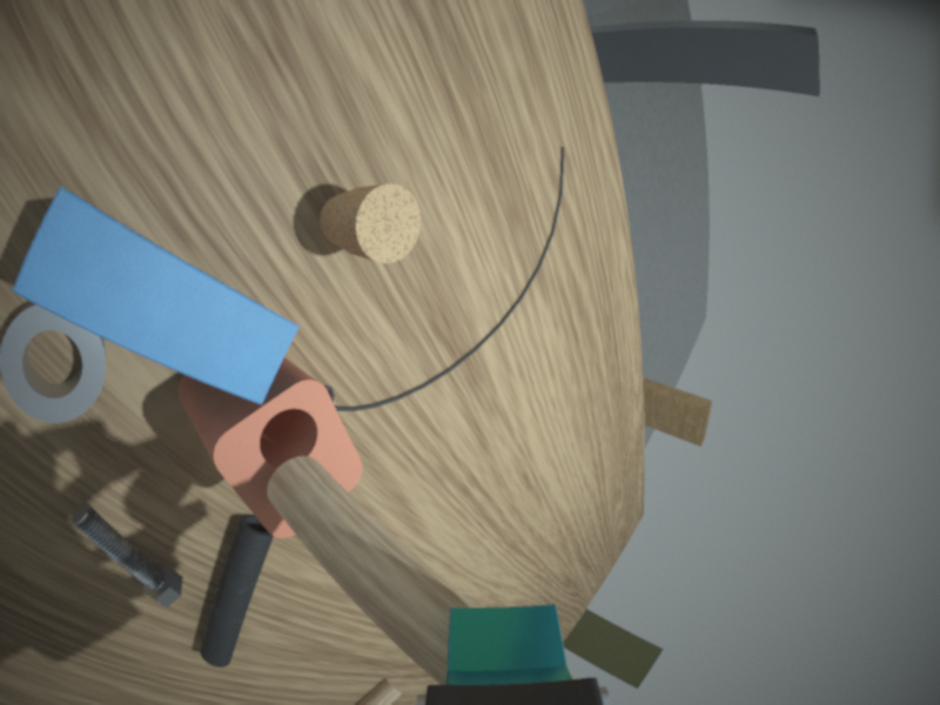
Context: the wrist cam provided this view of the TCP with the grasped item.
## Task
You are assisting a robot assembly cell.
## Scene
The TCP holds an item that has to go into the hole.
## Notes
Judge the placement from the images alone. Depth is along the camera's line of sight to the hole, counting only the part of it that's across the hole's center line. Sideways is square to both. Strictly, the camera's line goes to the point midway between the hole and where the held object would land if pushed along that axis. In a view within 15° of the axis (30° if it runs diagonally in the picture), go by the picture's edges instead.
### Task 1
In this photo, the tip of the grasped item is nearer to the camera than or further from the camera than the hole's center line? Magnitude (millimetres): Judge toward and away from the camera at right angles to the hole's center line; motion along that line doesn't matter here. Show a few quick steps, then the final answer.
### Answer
Tip at (295, 483), hole at (289, 439)
Gap along the axis ≈ 5.6 mm
Pushed straight in, it lands at (288, 475)
Its miss has a component of 25.2 px further from the camera
Scale that way ≈ 2.32 px/mm
Offset = 25.2 / 2.32 = 10.9 mm
Answer: further, 10.9 mm

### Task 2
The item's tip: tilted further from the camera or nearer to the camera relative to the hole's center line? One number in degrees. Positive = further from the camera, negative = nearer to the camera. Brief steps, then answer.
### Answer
Tip at (295, 483)
50 mm back along its center line: (390, 584)
If it were straight, that would be at (386, 574)
The difference has a component of 10.6 px further from the camera
At about 1.96 px/mm, that's 10.6 / 1.96 = 5.4 mm
Its tail end leans asin(5.4 / 50) = 6° that way, so its tip points nearer to the camera
Answer: -6

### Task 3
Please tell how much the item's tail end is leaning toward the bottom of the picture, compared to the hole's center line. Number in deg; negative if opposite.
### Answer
2

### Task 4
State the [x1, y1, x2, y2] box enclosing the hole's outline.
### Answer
[259, 408, 317, 468]

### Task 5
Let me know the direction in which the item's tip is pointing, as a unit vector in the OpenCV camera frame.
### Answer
[-0.75, -0.37, 0.56]

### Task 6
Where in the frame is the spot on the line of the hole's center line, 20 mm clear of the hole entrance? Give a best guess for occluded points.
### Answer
(318, 467)
